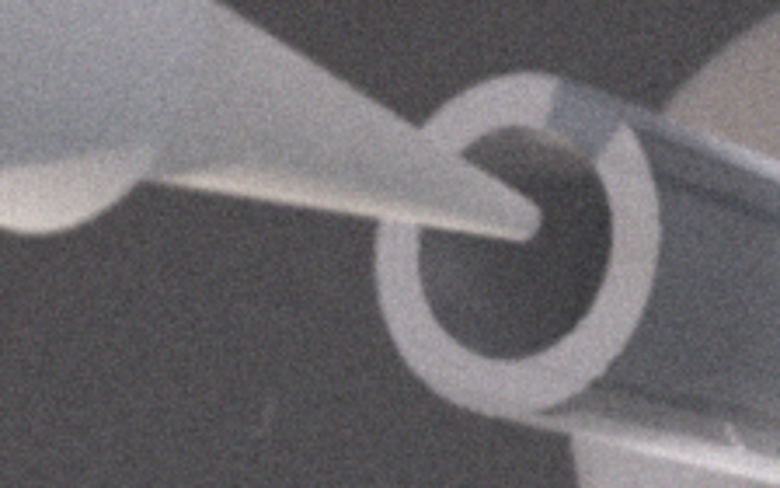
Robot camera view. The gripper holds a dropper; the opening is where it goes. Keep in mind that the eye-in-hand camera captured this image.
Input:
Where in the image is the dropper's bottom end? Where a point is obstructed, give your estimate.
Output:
(524, 220)

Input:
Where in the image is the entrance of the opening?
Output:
(512, 241)

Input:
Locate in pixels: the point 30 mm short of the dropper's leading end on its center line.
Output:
(147, 76)

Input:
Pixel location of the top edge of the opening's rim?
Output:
(545, 127)

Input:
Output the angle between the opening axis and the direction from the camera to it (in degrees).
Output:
36°

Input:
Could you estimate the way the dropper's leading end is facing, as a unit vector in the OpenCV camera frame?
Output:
[0.66, 0.35, 0.66]

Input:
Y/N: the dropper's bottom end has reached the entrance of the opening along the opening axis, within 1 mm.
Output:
yes

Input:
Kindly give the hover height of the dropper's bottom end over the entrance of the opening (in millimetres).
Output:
0.2 mm

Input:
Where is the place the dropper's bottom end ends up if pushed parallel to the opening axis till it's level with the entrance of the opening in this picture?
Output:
(526, 221)

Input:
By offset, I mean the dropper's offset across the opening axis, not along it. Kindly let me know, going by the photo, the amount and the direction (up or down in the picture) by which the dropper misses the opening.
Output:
Up, 1.2 mm

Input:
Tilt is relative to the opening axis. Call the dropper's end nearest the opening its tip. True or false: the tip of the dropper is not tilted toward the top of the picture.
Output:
True

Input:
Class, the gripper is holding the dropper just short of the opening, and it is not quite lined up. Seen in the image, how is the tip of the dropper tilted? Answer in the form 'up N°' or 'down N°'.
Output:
down 2°

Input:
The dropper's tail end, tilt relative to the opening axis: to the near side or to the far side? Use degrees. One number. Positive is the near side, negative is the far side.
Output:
-2

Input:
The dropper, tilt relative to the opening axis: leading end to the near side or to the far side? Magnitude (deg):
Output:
near side, 2°
